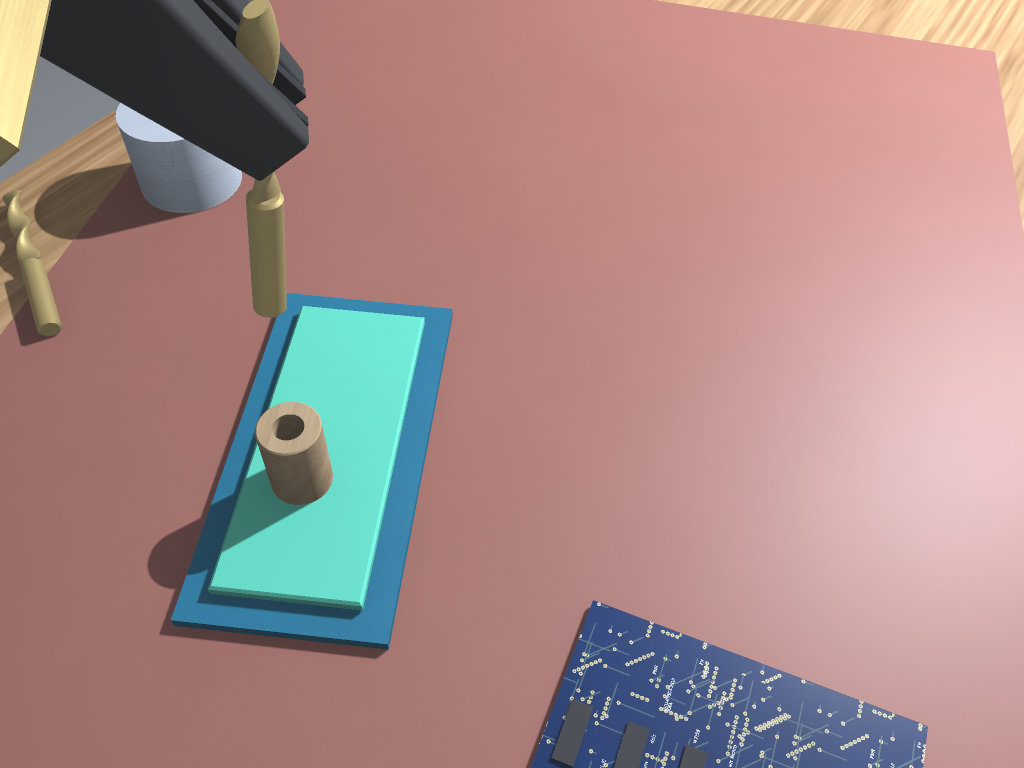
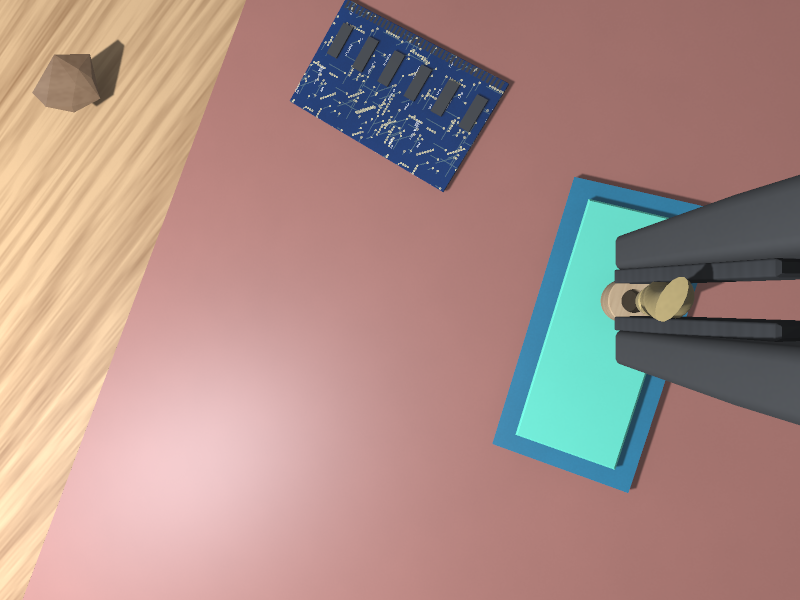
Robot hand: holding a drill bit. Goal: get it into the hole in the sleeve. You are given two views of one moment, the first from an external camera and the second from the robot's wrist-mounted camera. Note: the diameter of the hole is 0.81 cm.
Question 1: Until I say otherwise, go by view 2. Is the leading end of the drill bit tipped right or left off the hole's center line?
right
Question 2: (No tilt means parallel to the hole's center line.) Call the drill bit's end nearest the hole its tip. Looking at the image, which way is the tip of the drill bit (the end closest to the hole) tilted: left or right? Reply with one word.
right
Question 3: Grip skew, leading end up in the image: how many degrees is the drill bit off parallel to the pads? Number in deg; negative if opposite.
0
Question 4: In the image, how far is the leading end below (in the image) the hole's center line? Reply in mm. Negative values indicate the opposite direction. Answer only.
0
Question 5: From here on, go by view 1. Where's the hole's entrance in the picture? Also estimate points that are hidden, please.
(288, 427)
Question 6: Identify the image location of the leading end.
(269, 307)
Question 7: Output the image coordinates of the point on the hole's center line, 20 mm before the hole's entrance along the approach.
(274, 377)
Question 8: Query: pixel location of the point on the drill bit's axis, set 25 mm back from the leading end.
(265, 220)
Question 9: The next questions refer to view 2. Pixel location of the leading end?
(650, 301)
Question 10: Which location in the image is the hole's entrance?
(634, 300)
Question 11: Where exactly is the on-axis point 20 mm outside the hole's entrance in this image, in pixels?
(645, 301)
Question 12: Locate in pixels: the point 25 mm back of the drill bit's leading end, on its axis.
(655, 300)
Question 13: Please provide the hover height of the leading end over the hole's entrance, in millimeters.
44
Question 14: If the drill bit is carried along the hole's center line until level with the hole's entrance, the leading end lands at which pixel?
(625, 301)
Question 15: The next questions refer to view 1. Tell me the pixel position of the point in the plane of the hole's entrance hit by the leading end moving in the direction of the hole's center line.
(299, 425)
